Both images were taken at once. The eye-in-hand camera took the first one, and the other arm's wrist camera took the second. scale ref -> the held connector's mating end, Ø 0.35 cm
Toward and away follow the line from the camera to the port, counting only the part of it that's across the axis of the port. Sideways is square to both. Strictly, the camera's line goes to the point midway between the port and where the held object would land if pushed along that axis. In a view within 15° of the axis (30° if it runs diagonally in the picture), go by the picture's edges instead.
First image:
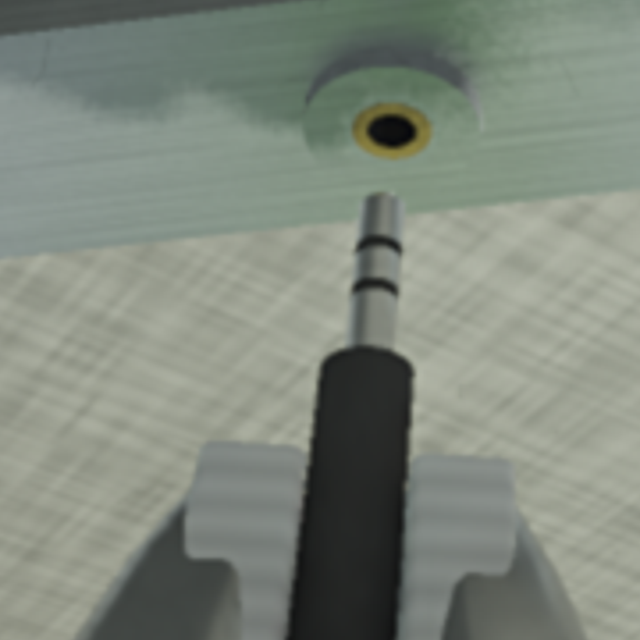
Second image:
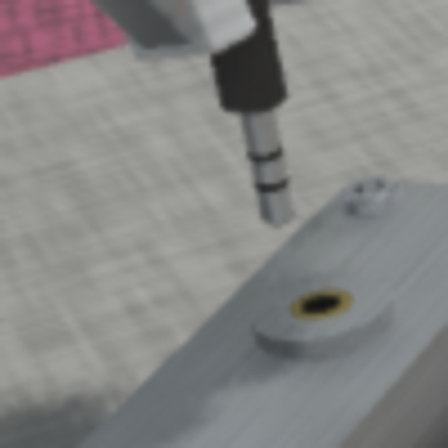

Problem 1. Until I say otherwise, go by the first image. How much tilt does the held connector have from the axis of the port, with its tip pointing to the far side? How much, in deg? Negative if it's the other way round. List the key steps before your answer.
Tip at [383, 201]
20 mm back along its center line: [358, 457]
If it were straight, that would be at [360, 447]
The difference has a component of 11.0 px to the far side
At about 8.85 px/mm, that's 11.0 / 8.85 = 1.2 mm
Its back end leans asin(1.2 / 20) = 3° that way, so its tip points to the near side
=> -3
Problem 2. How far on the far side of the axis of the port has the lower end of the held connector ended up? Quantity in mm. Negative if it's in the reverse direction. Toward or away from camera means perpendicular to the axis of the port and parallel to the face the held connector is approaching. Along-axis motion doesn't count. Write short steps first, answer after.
The first image: tip at [383, 201], port at [391, 131]
The second image: tip at [279, 220], port at [321, 305]
Let g be the gap along the axis, d the offset away from the first image's camera, and s the offset to the right in the first image
s ≈ -0.1 mm
In the first image it looks 5.2 mm out along the axis: 0.74 g + 0.68 d = 5.2
In the second image it looks 9.5 mm out along the axis: 0.89 g - 0.35 d + 0.3 s = 9.5
Solving: g = 9.6 mm, d = -2.8 mm
=> -2.8
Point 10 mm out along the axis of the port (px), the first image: [382, 229]
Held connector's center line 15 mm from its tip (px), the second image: [252, 91]
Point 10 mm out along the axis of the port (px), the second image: [299, 221]
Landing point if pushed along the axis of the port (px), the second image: [300, 300]
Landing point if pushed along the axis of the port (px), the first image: [392, 107]
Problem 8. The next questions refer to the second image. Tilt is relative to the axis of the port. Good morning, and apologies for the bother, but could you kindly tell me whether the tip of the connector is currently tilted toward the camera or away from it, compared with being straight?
Away
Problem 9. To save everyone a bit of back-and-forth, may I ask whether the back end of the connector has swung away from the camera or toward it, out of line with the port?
Toward
